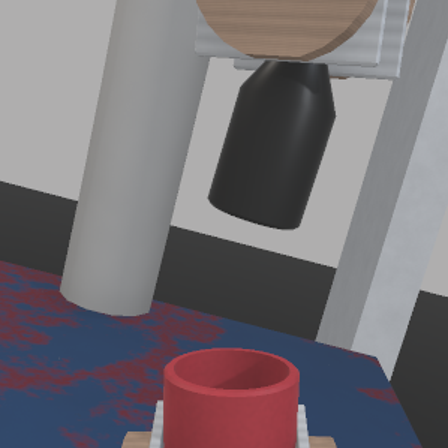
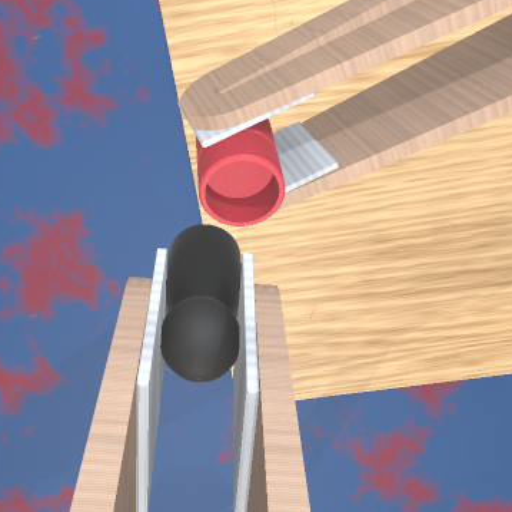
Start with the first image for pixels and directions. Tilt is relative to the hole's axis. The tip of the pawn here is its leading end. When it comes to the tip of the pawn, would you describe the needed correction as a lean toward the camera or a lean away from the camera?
Toward

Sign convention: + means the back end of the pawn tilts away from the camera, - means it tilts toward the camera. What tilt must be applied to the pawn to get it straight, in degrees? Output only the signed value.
+2

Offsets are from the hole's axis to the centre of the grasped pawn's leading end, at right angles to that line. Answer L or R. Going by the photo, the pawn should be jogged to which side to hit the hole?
L

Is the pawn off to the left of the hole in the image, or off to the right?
It's off to the right.

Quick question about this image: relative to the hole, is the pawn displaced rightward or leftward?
It's displaced rightward.

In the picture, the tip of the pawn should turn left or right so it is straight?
right

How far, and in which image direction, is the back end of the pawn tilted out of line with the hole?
15° to the right

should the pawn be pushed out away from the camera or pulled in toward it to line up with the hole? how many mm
pulled in toward the camera, 7.7 mm
